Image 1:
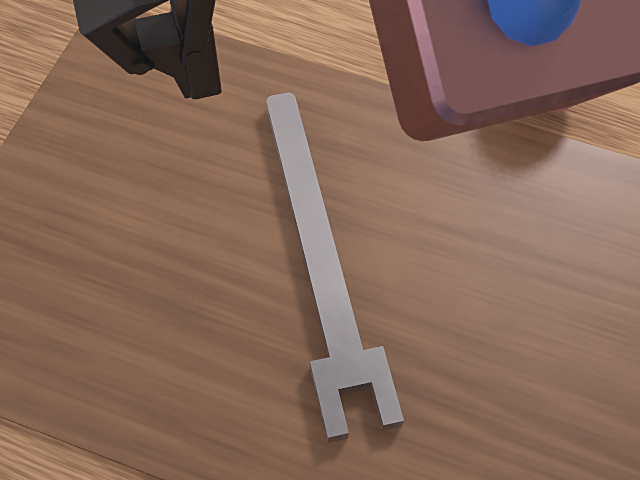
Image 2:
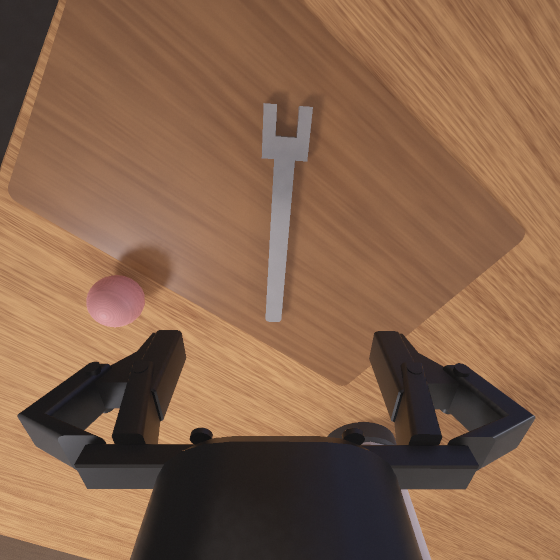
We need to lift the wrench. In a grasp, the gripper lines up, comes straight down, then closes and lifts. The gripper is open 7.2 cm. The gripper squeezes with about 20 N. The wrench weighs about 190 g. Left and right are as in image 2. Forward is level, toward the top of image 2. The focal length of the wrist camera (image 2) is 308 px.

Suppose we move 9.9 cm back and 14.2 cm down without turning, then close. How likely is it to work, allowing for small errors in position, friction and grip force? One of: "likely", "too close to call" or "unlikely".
unlikely
